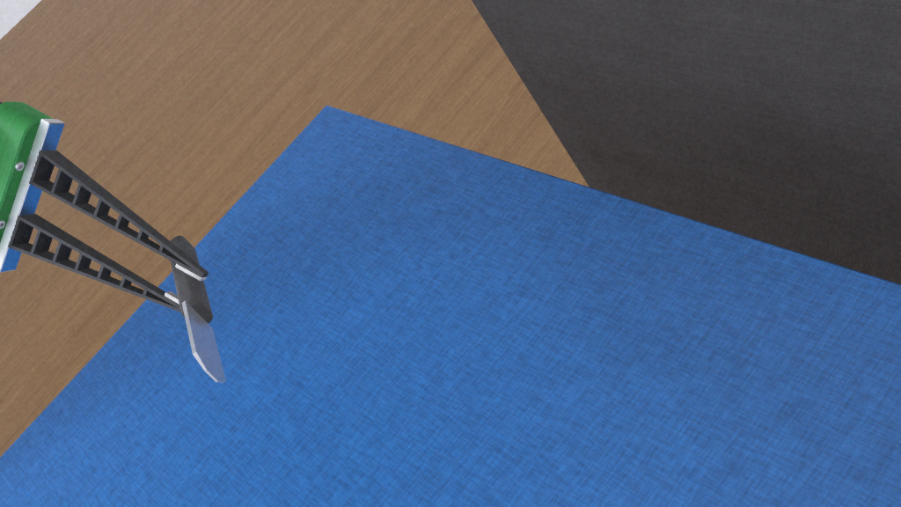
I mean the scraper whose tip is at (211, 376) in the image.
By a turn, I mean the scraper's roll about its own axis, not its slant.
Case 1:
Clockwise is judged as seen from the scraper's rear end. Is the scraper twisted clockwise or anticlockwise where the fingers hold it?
Anticlockwise
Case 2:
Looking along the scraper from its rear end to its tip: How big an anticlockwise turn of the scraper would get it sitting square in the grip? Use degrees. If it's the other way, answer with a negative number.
-31
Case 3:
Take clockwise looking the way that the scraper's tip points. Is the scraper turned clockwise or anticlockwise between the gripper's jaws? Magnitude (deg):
31° anticlockwise
